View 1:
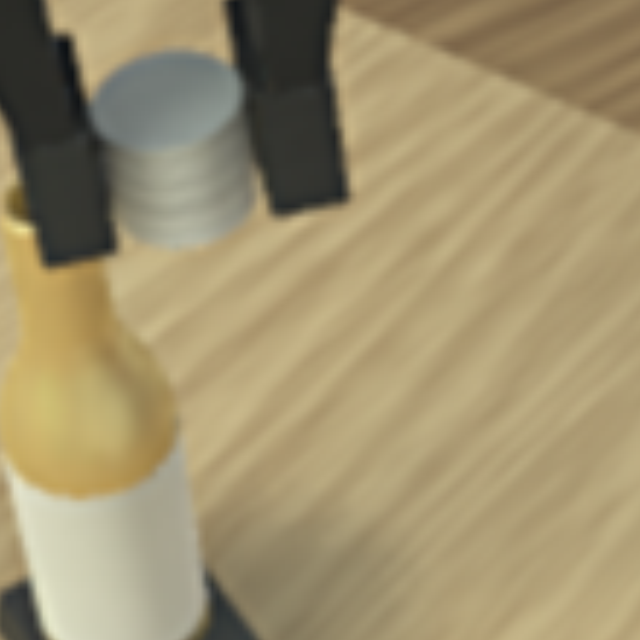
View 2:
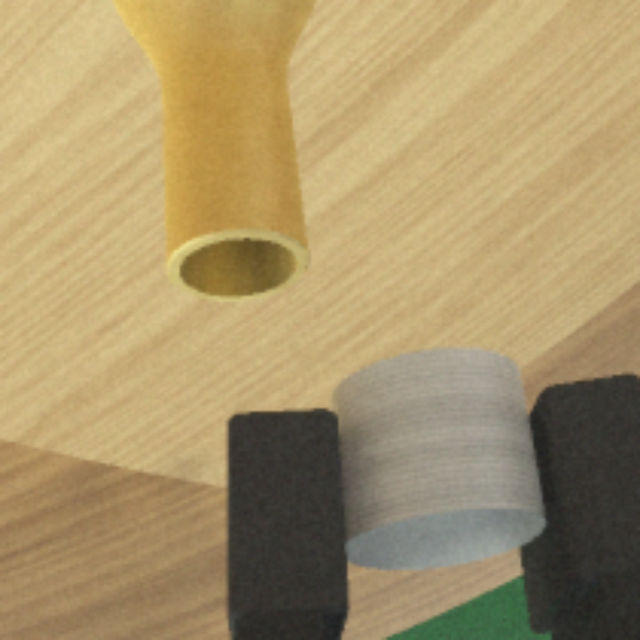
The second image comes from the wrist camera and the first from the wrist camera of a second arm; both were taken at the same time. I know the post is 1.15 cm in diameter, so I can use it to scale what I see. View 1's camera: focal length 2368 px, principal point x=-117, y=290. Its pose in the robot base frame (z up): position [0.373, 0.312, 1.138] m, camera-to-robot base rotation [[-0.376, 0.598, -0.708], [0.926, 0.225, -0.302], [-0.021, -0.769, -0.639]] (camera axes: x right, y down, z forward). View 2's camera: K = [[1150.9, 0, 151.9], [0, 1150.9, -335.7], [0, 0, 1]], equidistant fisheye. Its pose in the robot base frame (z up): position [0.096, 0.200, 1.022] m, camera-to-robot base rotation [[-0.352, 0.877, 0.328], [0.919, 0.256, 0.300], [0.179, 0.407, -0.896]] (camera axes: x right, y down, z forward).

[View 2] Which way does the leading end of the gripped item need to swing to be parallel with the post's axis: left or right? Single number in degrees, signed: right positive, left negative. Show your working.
Leading end at x=425, y=387
10 mm back along its center line: x=437, y=490
If it were straight, that would be at x=443, y=489
The difference has a component of 5.4 px left
At about 12.41 px/mm, that's 5.4 / 12.41 = 0.4 mm
Its back end leans asin(0.4 / 10) = 2° that way, so its leading end points right
Final answer: -2
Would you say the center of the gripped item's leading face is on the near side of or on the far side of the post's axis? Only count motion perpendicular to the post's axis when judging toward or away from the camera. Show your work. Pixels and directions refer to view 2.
View 2: leading end at x=425, y=387, post at x=238, y=268
View 1: leading end at x=185, y=199, post at x=45, y=199
Let g be the gap along the axis, d the offset away from view 2's camera, and s the offset to the right in view 2
s ≈ 14.0 mm
In view 2 it looks 12.5 mm out along the axis: 0.86 g + 0.51 d - 0.04 s = 12.5
In view 1 it looks -3.0 mm out along the axis: 0.75 g - 0.66 d + 0.06 s = -3.0
Solving: g = 7.0 mm, d = 13.8 mm
Final answer: far side
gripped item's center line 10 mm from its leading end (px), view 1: x=171, y=132
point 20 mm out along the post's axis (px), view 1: x=19, y=67
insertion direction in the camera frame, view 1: [0.19, 0.71, 0.68]
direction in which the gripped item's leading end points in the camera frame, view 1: [0.23, 0.70, 0.68]
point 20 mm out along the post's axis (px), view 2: x=254, y=494
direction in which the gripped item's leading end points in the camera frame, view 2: [0.03, -0.48, 0.87]
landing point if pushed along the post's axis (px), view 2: x=413, y=319
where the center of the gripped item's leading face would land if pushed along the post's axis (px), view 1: x=191, y=244
